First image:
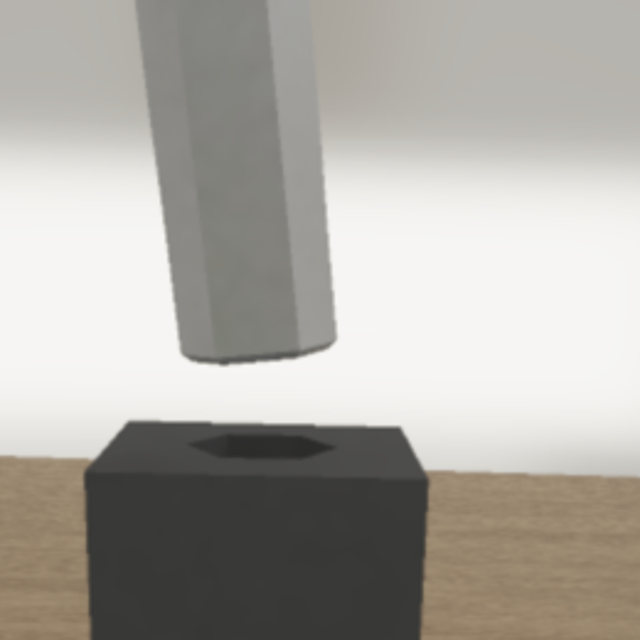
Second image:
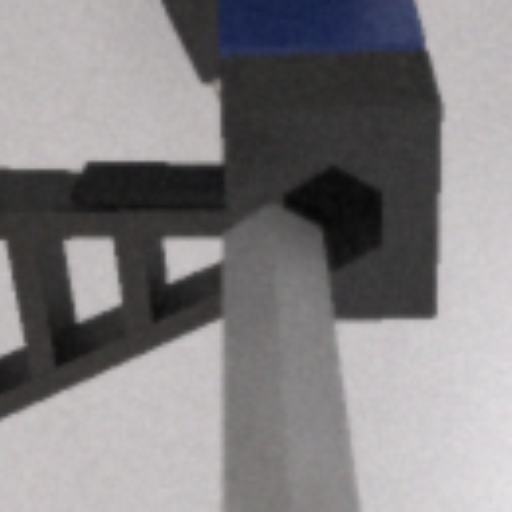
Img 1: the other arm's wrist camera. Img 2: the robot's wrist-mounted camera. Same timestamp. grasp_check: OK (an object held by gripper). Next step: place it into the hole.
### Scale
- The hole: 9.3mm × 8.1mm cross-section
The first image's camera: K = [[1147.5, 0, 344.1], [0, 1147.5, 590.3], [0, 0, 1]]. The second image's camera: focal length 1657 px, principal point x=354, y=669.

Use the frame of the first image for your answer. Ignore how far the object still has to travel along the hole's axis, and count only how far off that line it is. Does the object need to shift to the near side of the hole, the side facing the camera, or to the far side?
far
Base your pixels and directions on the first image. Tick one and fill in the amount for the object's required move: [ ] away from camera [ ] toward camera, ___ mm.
Away from camera, 5.0 mm
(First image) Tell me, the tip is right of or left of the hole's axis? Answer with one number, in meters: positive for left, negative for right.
0.0002
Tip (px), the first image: x=260, y=356
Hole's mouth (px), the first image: x=262, y=446
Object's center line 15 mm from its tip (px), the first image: x=229, y=62
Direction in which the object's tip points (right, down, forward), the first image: [0.08, 0.95, 0.30]
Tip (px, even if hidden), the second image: x=273, y=255
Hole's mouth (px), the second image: x=333, y=219
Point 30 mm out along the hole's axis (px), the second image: x=357, y=417
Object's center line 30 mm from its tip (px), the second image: x=285, y=422
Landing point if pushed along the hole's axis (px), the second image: x=272, y=221
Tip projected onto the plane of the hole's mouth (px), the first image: x=259, y=462
